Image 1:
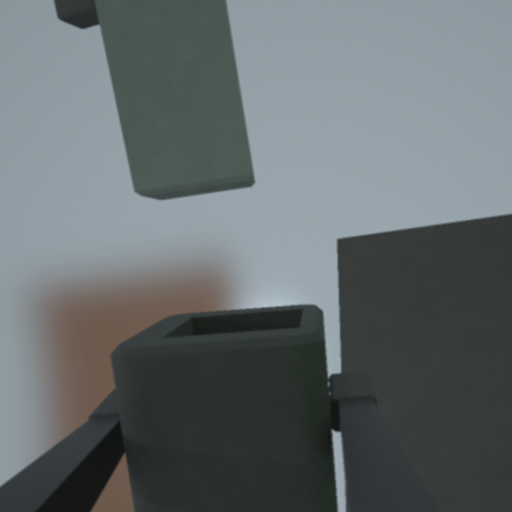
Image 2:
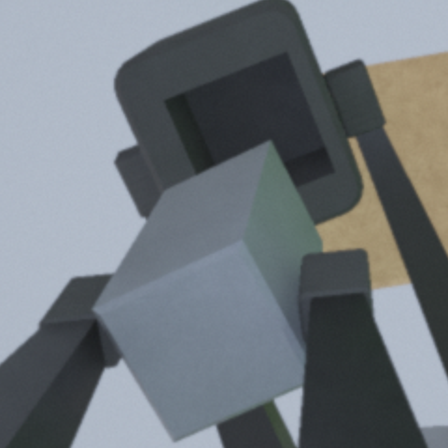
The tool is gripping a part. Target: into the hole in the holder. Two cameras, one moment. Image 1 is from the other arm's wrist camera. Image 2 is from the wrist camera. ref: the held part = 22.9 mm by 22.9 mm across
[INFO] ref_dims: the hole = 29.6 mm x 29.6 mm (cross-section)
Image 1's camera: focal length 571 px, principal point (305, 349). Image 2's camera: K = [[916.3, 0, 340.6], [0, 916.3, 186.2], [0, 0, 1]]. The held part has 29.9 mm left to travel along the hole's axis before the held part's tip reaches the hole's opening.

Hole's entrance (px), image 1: (239, 321)
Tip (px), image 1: (201, 191)
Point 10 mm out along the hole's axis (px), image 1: (235, 279)
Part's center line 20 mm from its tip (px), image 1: (183, 90)
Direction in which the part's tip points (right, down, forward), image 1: [0.15, 0.96, 0.22]
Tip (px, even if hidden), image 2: (245, 214)
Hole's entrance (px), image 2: (250, 136)
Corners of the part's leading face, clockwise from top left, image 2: (172, 191), (268, 145), (316, 238), (222, 281)
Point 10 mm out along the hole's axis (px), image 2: (249, 145)
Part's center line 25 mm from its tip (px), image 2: (231, 260)
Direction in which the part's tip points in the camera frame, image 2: [-0.01, -0.28, 0.96]
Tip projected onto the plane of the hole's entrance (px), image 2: (250, 179)
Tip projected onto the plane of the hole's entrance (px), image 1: (217, 329)

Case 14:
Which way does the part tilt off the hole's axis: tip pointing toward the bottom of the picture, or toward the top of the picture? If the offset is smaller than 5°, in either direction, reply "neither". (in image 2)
neither

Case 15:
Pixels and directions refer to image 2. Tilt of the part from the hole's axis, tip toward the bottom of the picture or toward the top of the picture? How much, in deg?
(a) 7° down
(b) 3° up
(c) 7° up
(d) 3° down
b

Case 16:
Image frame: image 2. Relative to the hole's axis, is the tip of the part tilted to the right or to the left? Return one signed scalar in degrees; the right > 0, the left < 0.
+3

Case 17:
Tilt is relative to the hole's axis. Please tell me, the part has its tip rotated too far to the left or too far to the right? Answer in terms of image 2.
Too far to the right.

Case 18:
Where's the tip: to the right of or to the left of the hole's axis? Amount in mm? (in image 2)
Left, 0.3 mm

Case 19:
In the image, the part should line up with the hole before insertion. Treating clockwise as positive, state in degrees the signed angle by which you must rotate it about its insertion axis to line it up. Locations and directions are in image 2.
+5°

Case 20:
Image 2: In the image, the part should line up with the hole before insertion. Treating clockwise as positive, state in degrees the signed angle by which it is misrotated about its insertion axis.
-5°

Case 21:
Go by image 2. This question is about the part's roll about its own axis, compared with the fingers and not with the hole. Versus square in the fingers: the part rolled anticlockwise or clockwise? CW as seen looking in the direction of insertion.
Anticlockwise

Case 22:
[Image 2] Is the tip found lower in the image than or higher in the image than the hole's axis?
Lower

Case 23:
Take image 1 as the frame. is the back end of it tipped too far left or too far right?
left

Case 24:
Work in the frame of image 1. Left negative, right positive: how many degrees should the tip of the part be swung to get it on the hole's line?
-4°
